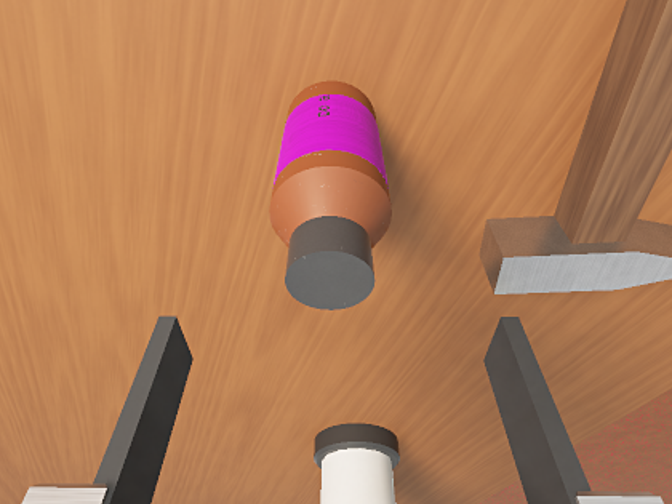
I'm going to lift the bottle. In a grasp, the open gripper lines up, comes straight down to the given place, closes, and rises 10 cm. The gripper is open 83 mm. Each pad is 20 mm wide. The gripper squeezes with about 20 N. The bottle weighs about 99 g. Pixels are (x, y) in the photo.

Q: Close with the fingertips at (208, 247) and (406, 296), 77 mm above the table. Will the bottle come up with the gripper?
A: No
